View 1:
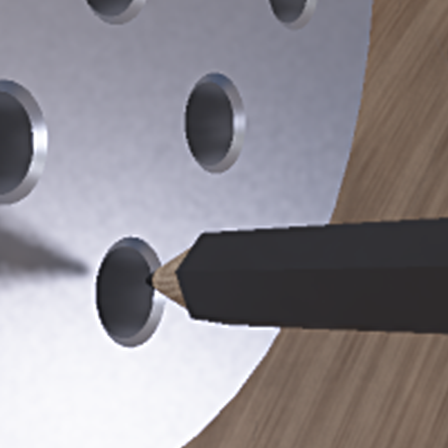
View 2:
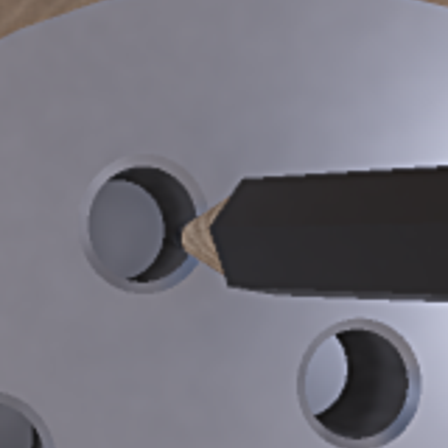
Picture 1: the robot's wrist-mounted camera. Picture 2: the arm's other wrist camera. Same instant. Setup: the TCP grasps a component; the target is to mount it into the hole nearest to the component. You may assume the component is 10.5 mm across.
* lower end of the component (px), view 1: [148, 280]
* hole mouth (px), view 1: [131, 292]
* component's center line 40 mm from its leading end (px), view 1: [352, 278]
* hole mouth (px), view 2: [144, 223]
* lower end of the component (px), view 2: [177, 238]
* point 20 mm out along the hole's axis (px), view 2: [171, 217]
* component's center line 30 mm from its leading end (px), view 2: [354, 236]
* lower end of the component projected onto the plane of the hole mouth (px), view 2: [169, 239]
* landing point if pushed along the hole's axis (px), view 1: [117, 280]

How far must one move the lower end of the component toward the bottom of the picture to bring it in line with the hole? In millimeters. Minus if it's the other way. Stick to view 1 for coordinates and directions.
1.4

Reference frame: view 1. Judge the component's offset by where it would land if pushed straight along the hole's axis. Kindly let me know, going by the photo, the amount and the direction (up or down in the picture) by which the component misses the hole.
Up, 1.4 mm

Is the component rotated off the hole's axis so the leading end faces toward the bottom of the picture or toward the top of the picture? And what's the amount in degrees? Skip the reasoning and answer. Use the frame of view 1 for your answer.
0°

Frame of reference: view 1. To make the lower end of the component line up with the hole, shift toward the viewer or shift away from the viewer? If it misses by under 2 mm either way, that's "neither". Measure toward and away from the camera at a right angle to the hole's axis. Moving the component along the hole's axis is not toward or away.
away

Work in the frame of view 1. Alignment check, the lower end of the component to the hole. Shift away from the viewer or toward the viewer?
away

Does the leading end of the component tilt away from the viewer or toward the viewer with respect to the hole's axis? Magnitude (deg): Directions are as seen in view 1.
away, 20°

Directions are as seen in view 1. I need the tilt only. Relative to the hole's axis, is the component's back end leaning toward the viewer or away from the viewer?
toward
